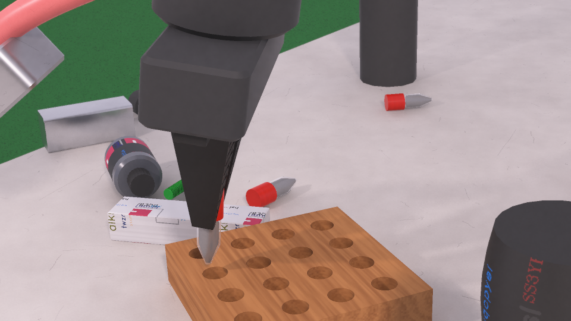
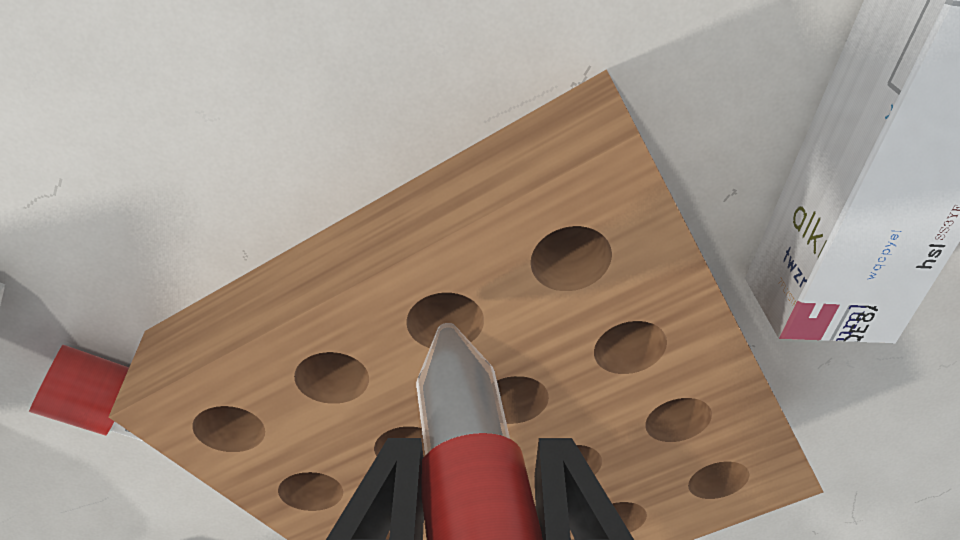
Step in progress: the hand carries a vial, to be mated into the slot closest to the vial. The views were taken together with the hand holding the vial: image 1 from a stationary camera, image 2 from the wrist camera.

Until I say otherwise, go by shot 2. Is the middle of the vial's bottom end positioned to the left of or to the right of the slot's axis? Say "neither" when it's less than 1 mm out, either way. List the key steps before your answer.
Tip at [446, 329], slot at [445, 322]
Gap along the axis ≈ 5.2 mm
Pushed straight in, it lands at [445, 307]
Its miss has a component of 1.0 px right
Scale that way ≈ 6.11 px/mm
Offset = 1.0 / 6.11 = 0.2 mm
Answer: neither
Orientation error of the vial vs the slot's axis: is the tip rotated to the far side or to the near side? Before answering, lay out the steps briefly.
If it were straight, the vial would be seen about 43° from end-on
It's seen about 47° from end-on
Its back end leans 47 - 43 = 4° to the far side, so its tip points to the near side
Answer: near side
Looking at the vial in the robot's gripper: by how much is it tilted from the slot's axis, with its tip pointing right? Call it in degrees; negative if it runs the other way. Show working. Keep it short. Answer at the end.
Tip at [446, 329]
30 mm back along its center line: [477, 499]
If it were straight, that would be at [454, 492]
The difference has a component of 22.3 px right
At about 7.93 px/mm, that's 22.3 / 7.93 = 2.8 mm
Its back end leans asin(2.8 / 30) = 5° that way, so its tip points left
Answer: -5
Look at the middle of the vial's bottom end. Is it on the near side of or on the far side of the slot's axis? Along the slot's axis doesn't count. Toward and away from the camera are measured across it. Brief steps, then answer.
Shot 2: tip at [446, 329], slot at [445, 322]
Shot 1: tip at [208, 263], slot at [215, 272]
Let g be the gap along the axis, d the offset away from shot 2's camera, and s the offset to the right in shot 2
s ≈ 0.2 mm
In shot 2 it looks 1.1 mm out along the axis: 0.67 g + 0.74 d = 1.1
In shot 1 it looks 5.0 mm out along the axis: 0.87 g - 0.12 d + 0.48 s = 5.0
Solving: g = 5.2 mm, d = -3.2 mm
Answer: near side
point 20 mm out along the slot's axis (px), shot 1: [212, 237]
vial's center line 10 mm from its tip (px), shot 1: [208, 244]
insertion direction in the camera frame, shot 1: [0.04, 0.93, 0.38]
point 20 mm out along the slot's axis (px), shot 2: [449, 415]
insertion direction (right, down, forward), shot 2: [-0.07, -0.62, 0.78]
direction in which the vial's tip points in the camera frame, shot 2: [-0.16, -0.67, 0.73]
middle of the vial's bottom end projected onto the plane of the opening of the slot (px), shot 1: [208, 272]
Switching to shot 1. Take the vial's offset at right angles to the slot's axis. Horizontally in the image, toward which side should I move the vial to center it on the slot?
The right.
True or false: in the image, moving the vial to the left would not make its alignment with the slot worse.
False
